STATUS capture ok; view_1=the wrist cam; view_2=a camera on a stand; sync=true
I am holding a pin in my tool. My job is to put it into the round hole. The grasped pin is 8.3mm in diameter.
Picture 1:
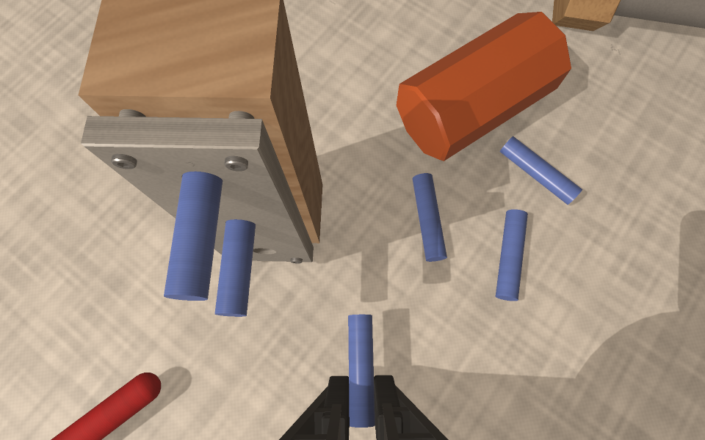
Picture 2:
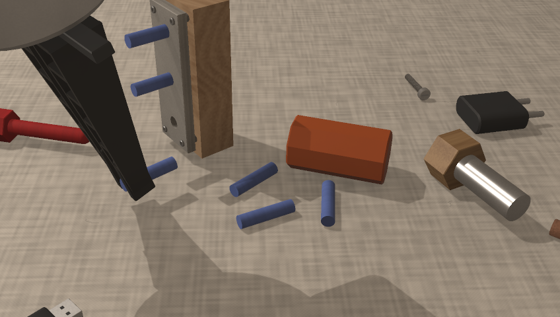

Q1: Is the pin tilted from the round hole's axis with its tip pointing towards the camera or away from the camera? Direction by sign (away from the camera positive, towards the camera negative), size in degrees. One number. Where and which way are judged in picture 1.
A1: 0
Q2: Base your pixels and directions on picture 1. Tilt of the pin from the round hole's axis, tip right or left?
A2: Left
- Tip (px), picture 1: [360, 315]
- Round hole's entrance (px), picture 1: [264, 251]
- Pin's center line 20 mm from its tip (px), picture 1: [361, 376]
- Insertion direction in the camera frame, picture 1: [0.03, -0.95, 0.30]
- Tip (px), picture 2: [173, 162]
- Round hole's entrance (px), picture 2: [173, 122]
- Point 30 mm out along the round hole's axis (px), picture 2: [132, 137]
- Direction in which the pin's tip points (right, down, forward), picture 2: [0.76, -0.37, 0.54]
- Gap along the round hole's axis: 20.8 mm
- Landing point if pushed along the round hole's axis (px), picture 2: [202, 151]
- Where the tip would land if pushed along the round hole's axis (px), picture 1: [361, 256]
